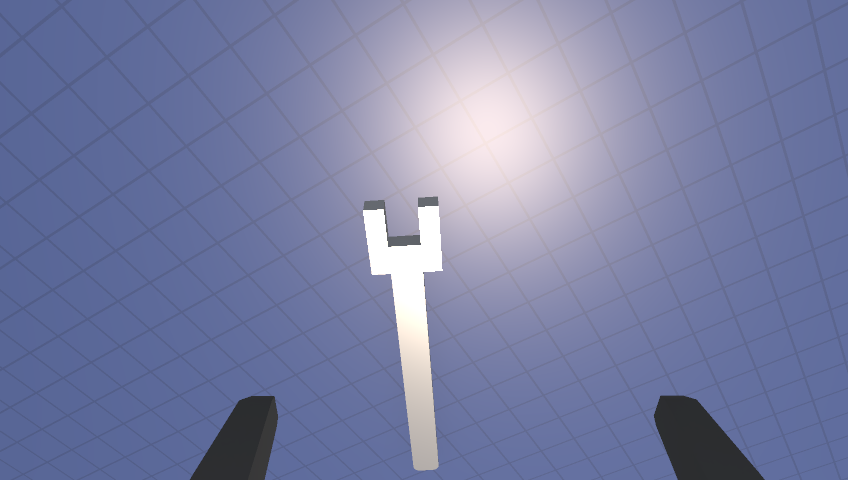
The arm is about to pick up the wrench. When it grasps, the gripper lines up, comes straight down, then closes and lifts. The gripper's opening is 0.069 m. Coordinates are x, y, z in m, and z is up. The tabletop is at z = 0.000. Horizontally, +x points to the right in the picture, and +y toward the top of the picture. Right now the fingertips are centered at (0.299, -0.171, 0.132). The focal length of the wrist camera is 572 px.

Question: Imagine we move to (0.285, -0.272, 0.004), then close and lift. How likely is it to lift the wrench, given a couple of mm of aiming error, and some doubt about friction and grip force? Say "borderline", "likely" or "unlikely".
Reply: likely

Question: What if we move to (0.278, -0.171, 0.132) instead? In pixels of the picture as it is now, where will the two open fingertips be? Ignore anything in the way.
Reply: (155, 407) and (538, 407)

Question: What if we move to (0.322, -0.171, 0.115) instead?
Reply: (404, 338) and (734, 338)

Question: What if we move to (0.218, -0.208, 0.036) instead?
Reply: (117, 272) and (311, 272)

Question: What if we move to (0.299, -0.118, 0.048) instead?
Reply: (315, 7) and (583, 10)

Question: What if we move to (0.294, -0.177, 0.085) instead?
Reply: (295, 280) and (563, 280)

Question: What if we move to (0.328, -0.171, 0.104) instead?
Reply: (431, 304) and (737, 305)

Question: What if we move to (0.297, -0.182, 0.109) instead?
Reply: (292, 360) and (597, 360)
